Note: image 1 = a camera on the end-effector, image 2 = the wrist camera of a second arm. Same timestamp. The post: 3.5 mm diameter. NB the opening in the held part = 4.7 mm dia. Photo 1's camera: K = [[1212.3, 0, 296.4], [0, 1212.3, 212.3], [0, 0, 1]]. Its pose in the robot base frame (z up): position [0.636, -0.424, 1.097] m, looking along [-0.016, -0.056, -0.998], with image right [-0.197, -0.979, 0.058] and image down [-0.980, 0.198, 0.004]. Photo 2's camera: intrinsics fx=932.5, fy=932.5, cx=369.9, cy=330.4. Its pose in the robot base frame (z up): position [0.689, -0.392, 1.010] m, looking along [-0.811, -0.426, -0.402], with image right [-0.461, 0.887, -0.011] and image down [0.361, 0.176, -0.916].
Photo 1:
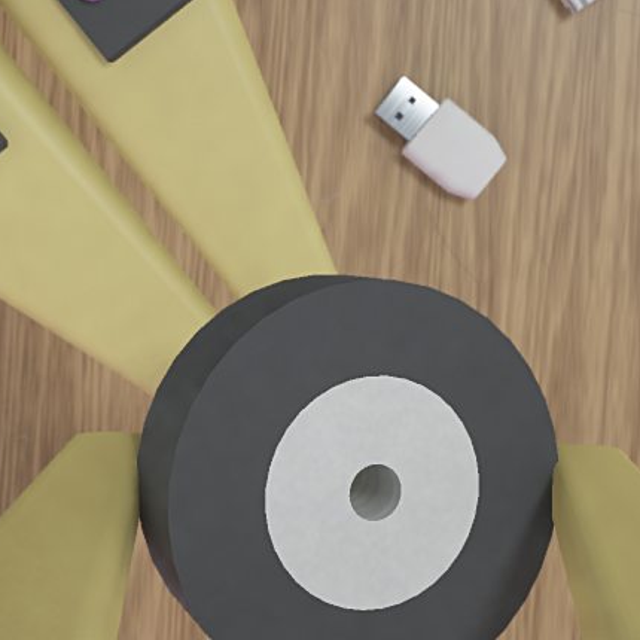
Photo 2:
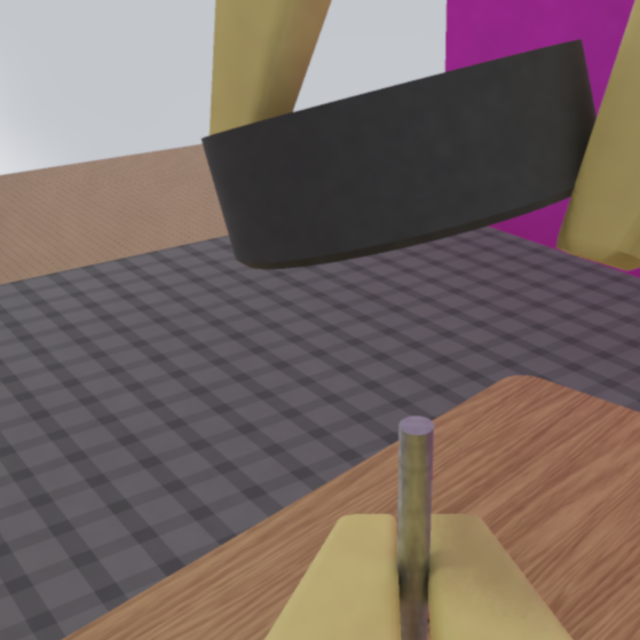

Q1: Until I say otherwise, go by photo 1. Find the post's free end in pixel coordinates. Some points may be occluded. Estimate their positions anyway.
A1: x=285, y=394

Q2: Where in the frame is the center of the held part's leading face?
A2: x=322, y=465

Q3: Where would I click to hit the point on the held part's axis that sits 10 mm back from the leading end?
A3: x=365, y=487

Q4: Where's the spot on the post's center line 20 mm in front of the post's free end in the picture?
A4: x=286, y=419

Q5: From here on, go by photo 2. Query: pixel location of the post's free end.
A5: x=416, y=425

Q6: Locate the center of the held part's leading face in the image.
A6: x=418, y=217

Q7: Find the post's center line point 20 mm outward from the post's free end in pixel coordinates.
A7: x=420, y=237

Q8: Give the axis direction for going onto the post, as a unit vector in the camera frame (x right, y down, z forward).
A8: [0.00, 0.89, 0.45]

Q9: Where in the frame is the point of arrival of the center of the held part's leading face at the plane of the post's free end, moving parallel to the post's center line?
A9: x=414, y=397

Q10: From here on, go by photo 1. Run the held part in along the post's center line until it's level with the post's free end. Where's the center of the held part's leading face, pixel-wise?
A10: x=315, y=433

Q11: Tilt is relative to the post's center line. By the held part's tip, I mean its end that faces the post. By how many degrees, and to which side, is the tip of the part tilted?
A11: 19° to the left

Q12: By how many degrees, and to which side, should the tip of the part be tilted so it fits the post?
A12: 19° to the right

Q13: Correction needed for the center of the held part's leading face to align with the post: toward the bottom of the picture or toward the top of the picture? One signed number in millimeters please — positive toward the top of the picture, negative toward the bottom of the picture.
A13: 4.2

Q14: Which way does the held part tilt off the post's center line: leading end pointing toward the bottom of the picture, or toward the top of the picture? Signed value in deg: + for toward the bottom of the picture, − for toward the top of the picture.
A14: -1

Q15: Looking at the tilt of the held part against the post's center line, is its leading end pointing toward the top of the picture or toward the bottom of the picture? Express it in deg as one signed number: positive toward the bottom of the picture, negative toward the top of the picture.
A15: -1

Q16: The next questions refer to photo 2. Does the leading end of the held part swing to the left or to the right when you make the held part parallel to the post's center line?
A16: Left

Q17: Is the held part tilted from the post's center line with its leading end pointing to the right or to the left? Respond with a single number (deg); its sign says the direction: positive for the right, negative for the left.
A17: 15

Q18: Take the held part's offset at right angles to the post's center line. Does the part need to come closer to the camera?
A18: Yes.
